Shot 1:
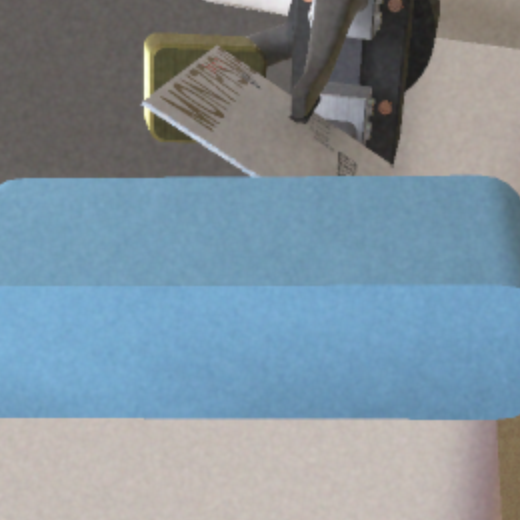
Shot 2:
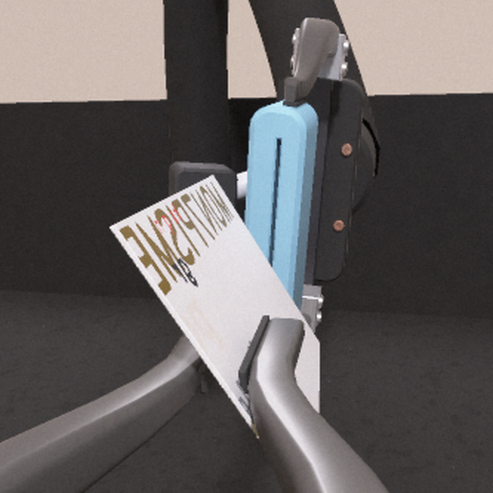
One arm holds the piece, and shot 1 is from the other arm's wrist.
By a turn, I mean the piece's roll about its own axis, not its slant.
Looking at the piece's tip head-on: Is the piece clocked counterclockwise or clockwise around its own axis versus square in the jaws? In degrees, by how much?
clockwise, 30 degrees
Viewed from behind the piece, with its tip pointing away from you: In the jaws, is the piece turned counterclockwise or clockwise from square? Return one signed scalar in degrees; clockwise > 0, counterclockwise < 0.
-30
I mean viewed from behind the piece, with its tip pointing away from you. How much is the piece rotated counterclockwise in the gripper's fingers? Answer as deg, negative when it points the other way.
30
